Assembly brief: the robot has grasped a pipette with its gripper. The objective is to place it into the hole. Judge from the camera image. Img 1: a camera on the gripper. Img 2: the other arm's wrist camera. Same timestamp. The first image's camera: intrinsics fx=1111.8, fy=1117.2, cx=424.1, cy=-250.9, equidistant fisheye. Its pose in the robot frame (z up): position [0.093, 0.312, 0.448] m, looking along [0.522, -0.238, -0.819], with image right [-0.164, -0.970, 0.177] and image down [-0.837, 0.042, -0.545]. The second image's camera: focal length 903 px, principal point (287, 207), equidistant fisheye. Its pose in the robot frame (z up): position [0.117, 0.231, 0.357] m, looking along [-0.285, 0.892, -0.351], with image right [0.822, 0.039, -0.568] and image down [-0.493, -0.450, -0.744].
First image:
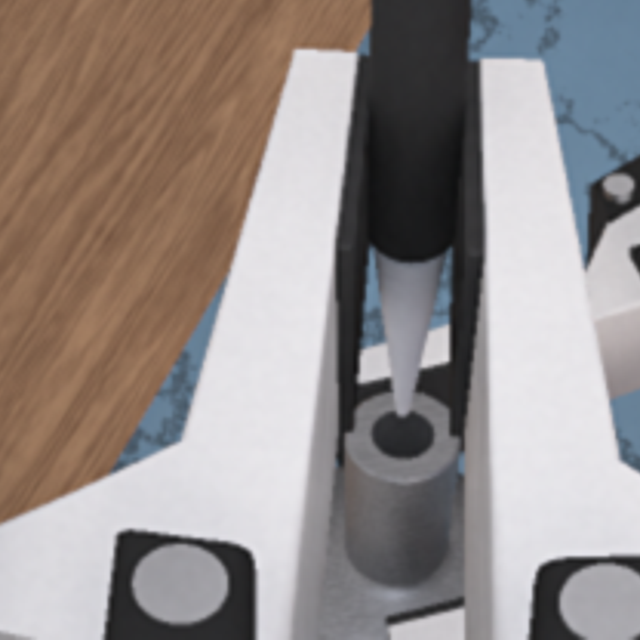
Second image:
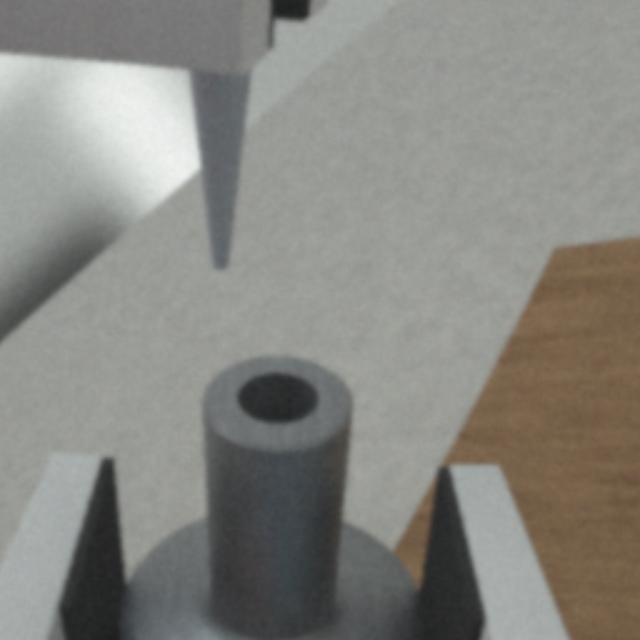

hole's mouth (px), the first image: (403, 434)
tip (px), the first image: (402, 410)
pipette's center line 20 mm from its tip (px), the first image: (408, 284)
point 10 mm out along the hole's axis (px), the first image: (406, 383)
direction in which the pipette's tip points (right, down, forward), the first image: [-0.04, 0.93, 0.35]
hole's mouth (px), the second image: (278, 397)
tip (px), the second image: (220, 265)
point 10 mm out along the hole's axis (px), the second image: (280, 300)
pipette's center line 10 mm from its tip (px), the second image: (220, 151)
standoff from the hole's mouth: 12.0 mm
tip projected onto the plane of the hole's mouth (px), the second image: (222, 383)
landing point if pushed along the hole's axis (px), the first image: (398, 471)

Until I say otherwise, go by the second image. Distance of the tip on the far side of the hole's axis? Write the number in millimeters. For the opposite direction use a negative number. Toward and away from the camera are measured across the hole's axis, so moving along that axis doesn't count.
+1.9

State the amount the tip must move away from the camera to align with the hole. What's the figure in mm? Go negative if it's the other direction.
-1.9

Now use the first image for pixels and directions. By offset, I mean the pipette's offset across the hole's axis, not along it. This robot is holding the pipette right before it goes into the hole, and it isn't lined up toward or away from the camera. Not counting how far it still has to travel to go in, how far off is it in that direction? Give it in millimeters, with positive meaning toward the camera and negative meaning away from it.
+5.2 mm

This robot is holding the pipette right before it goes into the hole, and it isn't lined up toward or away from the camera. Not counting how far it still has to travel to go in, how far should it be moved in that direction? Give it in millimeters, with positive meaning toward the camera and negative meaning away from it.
-5.2 mm
